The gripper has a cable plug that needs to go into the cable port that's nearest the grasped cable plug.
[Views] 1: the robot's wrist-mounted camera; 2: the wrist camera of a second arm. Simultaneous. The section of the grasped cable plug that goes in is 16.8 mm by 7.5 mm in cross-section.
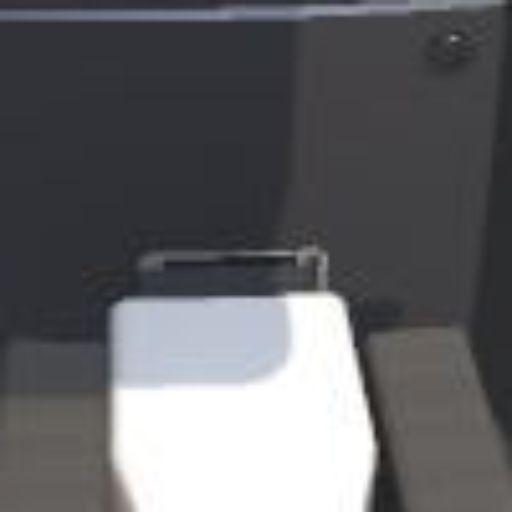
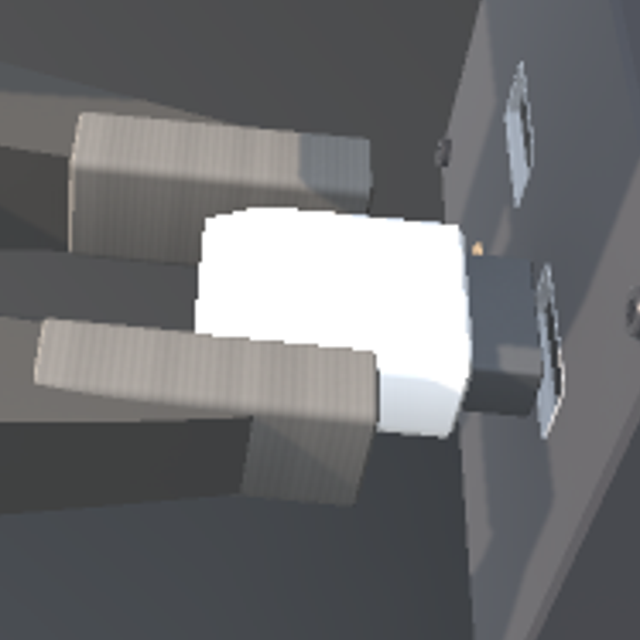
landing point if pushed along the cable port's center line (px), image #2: (545, 338)
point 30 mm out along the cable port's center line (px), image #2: (265, 323)
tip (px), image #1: (221, 293)
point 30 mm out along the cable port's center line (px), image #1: (256, 484)
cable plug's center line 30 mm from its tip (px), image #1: (242, 494)

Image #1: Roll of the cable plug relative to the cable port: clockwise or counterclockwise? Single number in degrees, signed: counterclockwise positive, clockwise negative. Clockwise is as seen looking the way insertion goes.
0
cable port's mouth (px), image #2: (545, 350)
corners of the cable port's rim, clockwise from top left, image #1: (145, 258), (322, 252), (317, 313), (144, 318)
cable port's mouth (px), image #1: (232, 287)
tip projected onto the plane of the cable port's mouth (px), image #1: (220, 284)
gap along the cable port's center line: 2 mm
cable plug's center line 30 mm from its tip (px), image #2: (250, 309)
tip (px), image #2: (529, 336)

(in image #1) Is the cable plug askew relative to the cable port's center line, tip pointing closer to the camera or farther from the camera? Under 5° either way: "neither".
neither
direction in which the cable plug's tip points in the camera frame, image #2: [1.00, 0.10, -0.01]

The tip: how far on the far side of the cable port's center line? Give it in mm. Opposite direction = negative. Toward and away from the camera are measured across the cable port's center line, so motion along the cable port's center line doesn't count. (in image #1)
-1

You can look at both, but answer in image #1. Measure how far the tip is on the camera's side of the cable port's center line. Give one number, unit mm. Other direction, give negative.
+1
